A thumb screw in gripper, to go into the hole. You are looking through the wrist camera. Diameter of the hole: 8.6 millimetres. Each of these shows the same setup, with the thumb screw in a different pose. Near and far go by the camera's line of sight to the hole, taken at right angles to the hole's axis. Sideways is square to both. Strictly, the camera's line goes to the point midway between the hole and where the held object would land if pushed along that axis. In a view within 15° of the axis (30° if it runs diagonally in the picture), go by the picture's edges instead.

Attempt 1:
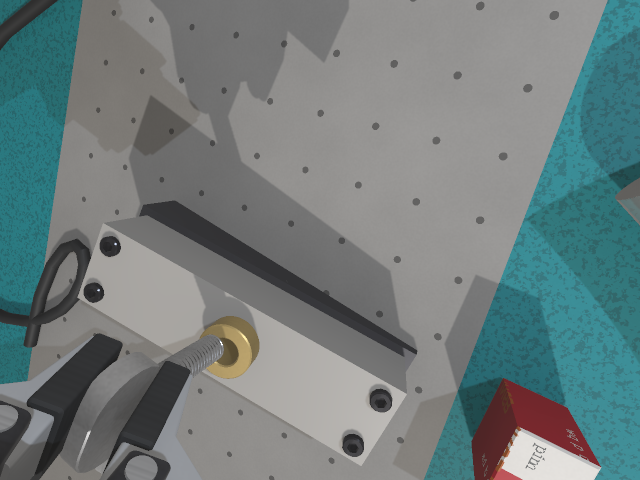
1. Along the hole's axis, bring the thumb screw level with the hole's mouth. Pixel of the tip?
[215, 344]

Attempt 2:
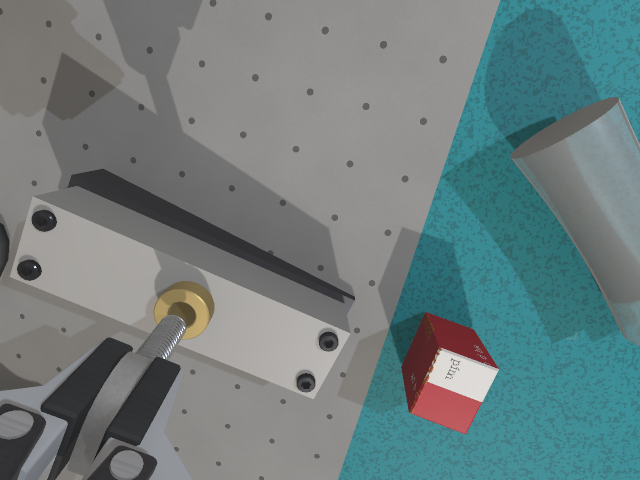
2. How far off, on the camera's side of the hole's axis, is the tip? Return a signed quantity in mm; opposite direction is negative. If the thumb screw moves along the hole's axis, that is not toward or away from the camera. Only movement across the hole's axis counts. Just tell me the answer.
0.0
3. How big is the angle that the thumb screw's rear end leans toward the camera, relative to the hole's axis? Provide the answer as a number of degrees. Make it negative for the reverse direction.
0
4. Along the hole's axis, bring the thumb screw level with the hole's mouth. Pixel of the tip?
[181, 315]

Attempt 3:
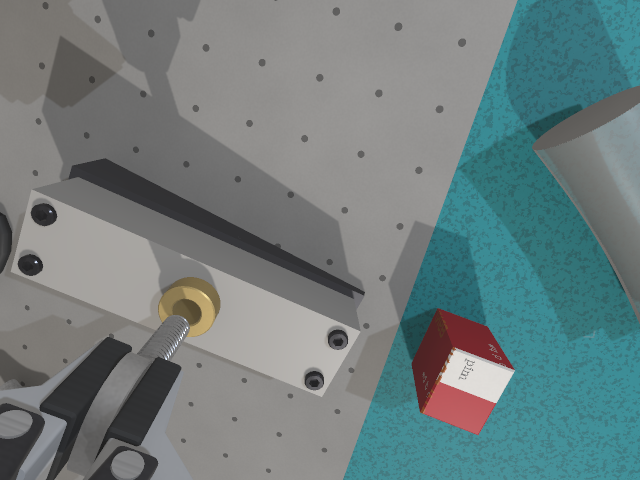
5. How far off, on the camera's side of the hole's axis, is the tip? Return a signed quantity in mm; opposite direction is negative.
-2.8
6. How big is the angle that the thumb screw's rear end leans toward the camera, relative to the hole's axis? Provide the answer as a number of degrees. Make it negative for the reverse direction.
1
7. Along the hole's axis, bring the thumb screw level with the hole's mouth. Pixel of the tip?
[181, 319]

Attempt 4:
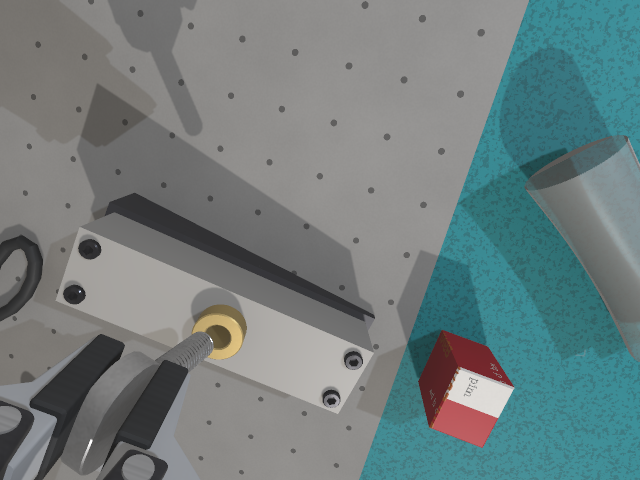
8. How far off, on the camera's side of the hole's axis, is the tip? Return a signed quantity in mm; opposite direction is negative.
4.7
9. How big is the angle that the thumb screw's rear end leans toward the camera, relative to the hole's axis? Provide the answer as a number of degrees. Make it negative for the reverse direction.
2
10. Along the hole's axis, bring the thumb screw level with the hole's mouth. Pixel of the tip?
[213, 321]

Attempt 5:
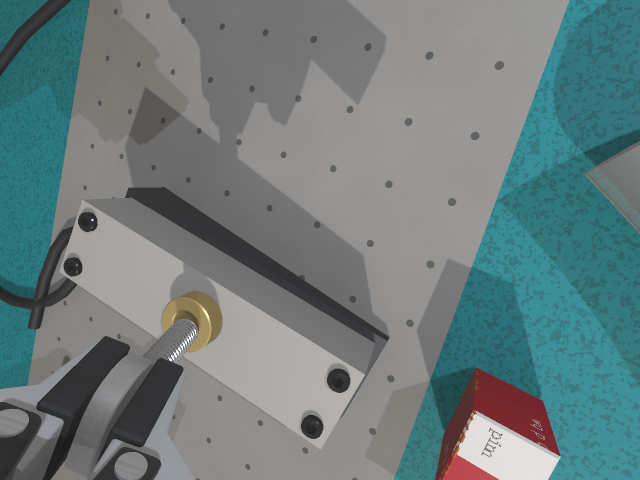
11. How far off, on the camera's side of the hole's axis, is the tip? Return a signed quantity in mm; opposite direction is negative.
1.2
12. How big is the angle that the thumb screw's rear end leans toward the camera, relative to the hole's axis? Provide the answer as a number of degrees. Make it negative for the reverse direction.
6
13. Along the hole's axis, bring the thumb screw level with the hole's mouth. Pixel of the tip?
[190, 327]

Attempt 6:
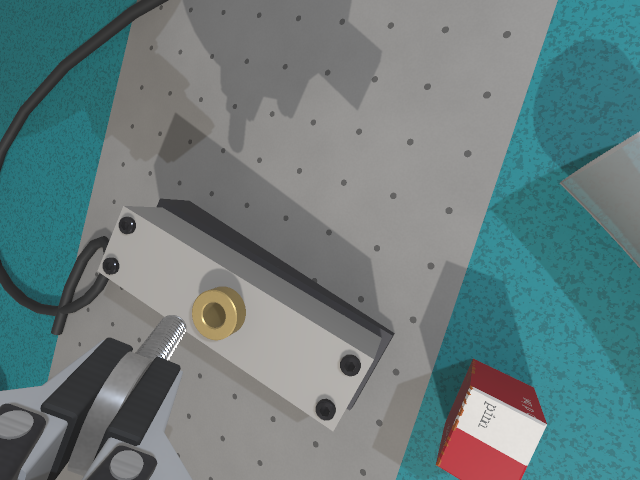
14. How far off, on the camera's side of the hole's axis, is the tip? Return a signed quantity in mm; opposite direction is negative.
-1.5
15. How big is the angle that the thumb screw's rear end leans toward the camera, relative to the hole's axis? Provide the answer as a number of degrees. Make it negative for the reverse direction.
10
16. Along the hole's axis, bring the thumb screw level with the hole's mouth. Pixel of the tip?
[207, 311]

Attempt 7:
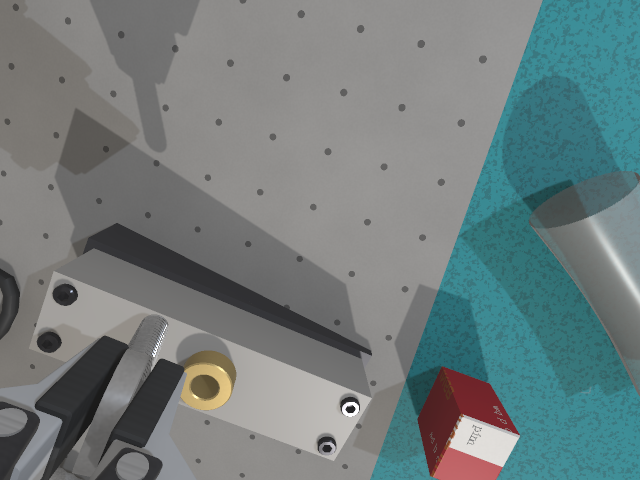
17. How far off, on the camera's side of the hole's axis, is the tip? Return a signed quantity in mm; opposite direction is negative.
12.6
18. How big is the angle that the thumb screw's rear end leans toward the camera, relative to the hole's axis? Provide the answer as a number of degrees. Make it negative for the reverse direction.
4
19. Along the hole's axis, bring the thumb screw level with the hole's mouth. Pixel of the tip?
[155, 325]

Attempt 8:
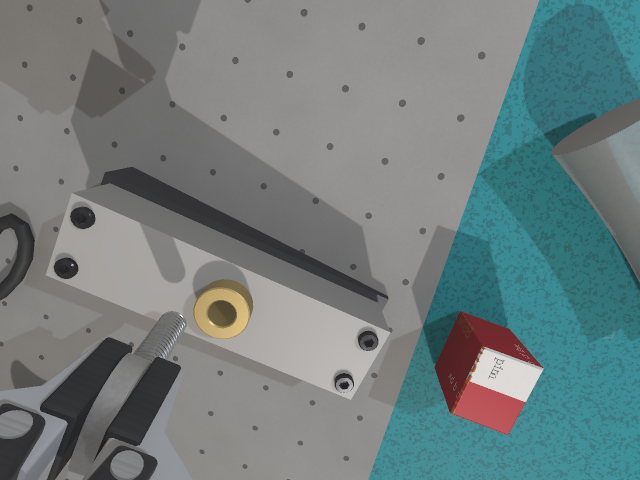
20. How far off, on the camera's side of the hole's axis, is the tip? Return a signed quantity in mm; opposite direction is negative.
-7.0
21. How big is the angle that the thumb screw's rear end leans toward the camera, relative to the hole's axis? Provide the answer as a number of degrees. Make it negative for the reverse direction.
-3
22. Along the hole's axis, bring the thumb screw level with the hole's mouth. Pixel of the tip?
[178, 314]
